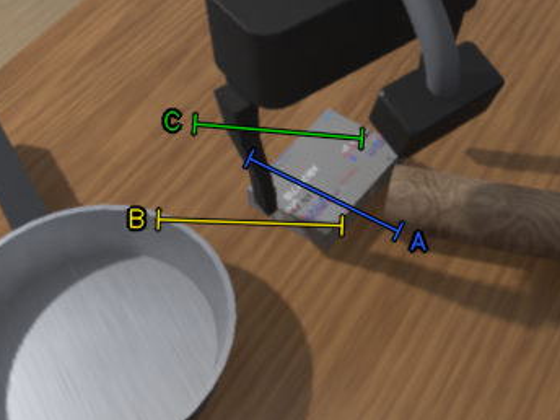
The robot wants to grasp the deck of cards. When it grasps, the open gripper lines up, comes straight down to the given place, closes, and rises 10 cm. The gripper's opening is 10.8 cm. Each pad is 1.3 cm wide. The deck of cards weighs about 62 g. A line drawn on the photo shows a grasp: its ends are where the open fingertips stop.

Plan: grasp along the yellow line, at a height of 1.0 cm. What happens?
A finger hits the deck of cards on the way in.
